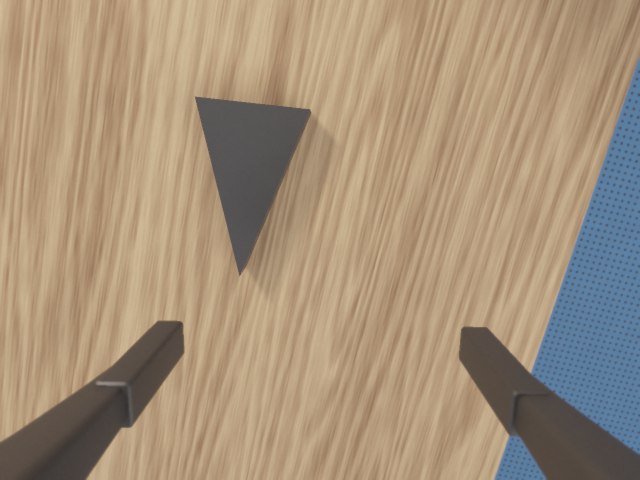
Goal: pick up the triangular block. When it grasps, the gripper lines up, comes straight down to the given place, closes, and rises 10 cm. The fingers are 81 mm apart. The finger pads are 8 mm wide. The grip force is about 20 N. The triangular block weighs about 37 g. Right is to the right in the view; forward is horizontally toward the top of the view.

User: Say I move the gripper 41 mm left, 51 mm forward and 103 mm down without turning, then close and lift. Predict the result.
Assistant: It's held firmly, and lifts cleanly.
